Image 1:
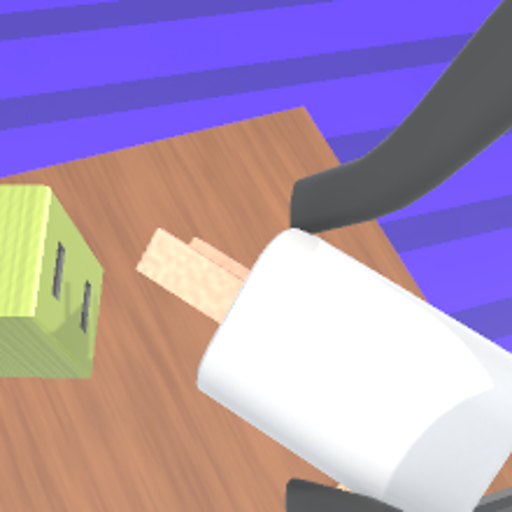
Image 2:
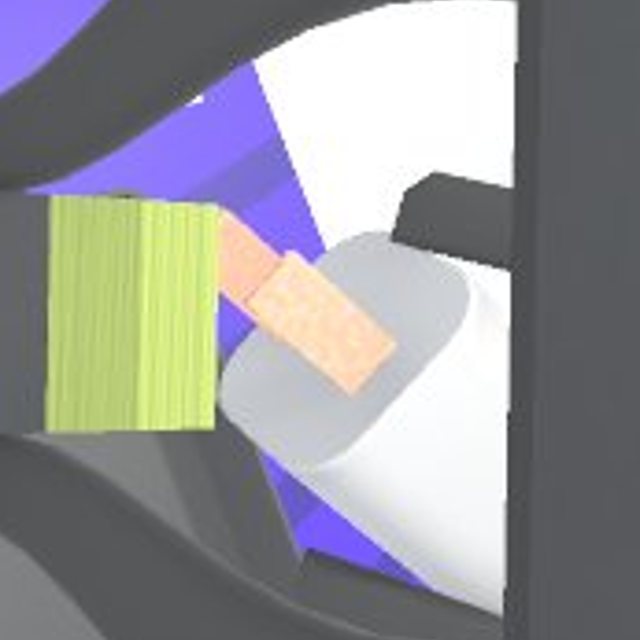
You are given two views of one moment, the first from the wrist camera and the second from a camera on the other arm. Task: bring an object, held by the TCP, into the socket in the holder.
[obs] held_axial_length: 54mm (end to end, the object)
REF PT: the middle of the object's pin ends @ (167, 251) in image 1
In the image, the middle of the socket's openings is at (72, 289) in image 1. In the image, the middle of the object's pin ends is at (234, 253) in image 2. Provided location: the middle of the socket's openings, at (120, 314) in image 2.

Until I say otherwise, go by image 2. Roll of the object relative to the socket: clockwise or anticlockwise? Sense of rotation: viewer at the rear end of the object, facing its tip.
anticlockwise
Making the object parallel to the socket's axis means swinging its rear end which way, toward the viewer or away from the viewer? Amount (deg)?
0 deg
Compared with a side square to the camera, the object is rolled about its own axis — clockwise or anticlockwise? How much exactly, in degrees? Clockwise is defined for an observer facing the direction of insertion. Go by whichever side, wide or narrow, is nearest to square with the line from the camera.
clockwise, 4 deg
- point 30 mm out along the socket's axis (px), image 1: (286, 292)
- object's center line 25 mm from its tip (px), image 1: (314, 344)
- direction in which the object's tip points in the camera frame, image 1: [-0.82, -0.53, 0.21]
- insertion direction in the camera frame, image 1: [-1.00, -0.02, 0.08]
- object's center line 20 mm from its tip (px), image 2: (362, 367)
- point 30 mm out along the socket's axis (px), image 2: (367, 319)
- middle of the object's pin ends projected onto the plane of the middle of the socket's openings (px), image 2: (122, 248)
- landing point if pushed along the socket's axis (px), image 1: (77, 250)
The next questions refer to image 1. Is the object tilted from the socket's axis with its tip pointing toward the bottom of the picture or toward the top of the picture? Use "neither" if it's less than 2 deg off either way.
up
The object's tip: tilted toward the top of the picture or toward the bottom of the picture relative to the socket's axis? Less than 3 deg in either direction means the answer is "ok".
up
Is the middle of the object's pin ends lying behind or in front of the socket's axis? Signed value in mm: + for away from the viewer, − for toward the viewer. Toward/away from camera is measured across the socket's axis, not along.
+2
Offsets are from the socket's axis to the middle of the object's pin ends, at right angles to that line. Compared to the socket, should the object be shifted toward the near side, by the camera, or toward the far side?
Toward the near side, 2 mm.
